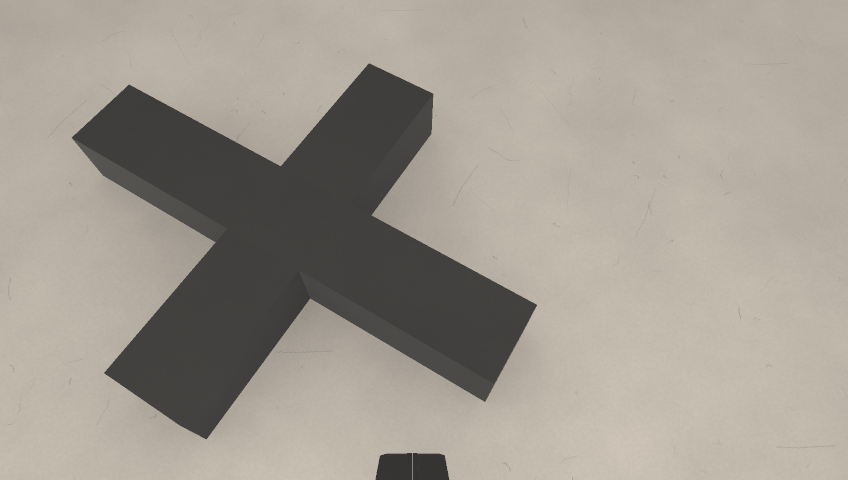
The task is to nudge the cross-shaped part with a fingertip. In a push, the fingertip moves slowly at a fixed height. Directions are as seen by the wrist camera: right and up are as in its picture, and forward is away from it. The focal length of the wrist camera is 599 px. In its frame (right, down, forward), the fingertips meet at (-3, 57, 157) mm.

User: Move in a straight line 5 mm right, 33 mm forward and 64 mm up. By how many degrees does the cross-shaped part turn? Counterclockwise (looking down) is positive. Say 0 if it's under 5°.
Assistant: 27
